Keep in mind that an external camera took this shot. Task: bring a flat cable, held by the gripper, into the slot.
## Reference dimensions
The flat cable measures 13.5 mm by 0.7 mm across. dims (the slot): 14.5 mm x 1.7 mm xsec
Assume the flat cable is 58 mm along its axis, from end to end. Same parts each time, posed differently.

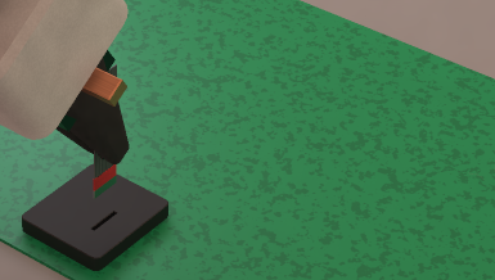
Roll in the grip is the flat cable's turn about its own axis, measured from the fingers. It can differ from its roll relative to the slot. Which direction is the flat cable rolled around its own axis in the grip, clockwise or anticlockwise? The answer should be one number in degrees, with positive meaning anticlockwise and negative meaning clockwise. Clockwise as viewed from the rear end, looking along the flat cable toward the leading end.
0

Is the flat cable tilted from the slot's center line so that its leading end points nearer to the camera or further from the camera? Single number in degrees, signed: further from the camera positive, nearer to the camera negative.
0

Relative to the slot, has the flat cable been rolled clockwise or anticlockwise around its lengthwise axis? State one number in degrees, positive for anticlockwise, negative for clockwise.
0

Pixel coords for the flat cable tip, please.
(104, 190)

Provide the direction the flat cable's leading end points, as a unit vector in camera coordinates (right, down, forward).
[0.01, 0.73, 0.68]

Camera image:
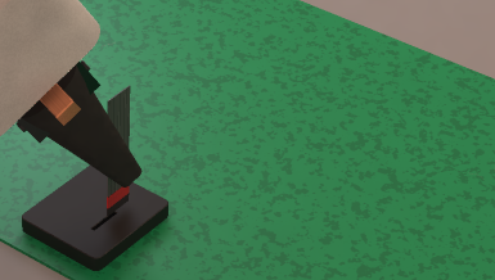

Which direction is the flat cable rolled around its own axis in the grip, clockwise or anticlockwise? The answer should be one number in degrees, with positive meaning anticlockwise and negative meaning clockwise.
21

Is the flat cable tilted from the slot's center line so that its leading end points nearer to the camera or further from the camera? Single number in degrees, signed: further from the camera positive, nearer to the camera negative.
0

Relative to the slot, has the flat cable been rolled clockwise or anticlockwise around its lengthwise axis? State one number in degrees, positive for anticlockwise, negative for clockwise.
0

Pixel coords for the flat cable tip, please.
(117, 208)

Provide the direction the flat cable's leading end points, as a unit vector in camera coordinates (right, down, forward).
[0.02, 0.73, 0.68]

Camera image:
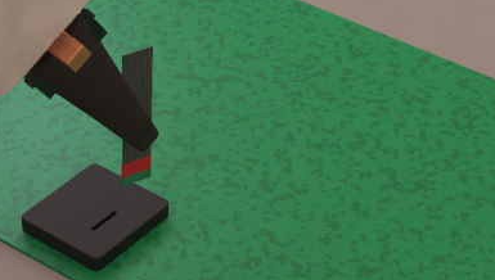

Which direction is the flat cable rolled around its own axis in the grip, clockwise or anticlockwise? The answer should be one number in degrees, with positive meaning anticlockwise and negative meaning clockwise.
0

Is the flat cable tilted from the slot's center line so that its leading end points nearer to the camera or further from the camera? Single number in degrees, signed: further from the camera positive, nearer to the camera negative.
-6

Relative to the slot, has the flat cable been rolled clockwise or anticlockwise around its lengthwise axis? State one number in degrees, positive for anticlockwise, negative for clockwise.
-17

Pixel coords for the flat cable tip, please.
(136, 181)

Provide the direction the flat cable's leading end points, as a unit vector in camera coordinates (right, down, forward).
[0.02, 0.80, 0.60]

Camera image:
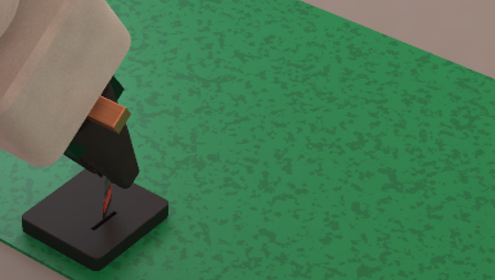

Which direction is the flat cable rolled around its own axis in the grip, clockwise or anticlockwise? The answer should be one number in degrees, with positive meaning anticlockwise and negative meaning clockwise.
27

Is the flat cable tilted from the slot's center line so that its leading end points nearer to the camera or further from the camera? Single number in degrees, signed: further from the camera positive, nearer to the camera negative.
0

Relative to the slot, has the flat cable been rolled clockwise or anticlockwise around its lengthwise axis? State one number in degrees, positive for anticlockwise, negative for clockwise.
27

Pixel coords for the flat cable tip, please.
(106, 210)

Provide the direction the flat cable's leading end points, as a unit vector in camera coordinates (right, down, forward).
[-0.03, 0.73, 0.68]

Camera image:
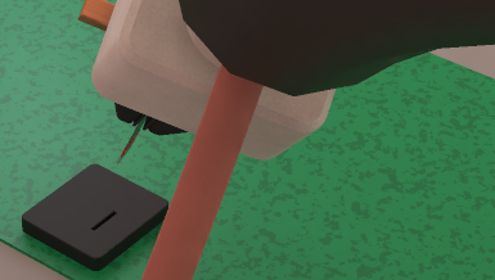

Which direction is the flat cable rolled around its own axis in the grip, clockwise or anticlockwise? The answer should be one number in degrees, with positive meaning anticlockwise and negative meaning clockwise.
-16

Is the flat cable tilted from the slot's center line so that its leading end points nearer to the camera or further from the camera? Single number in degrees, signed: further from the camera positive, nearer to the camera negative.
6

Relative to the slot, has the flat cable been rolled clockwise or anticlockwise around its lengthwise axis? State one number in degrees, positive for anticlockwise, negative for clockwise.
16

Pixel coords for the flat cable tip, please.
(123, 155)

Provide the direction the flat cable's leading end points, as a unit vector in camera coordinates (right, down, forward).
[-0.34, 0.61, 0.71]

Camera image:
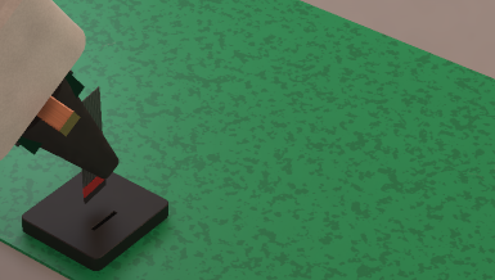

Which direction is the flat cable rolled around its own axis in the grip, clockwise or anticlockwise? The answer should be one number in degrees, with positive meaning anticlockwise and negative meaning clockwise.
8

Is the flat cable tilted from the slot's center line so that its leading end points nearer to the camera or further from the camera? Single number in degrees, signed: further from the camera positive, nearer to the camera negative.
10

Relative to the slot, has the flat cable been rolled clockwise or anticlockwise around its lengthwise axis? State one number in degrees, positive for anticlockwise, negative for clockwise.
0

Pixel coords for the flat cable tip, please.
(95, 194)

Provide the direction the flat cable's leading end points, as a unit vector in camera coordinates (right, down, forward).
[0.06, 0.60, 0.80]

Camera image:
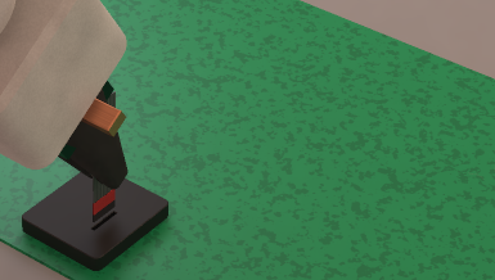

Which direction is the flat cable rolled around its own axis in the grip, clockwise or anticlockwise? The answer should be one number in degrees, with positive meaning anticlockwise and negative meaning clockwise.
0

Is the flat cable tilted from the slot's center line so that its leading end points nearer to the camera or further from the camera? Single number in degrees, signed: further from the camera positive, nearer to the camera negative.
0

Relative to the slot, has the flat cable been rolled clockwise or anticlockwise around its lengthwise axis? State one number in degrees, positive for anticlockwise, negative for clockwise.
0

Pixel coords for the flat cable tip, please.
(104, 214)

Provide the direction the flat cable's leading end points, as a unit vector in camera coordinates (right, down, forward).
[0.02, 0.73, 0.68]

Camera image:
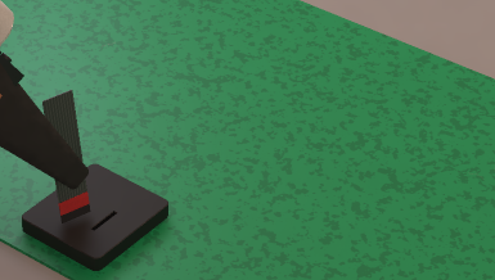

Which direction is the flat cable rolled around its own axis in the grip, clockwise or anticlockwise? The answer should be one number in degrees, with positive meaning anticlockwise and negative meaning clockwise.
0

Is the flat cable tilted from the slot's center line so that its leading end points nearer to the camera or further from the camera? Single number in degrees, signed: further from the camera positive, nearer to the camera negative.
-6

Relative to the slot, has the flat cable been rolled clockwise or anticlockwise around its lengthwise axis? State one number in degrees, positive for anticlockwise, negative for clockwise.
-19

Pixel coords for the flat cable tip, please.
(76, 217)

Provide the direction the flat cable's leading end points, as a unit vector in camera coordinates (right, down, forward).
[0.13, 0.79, 0.60]
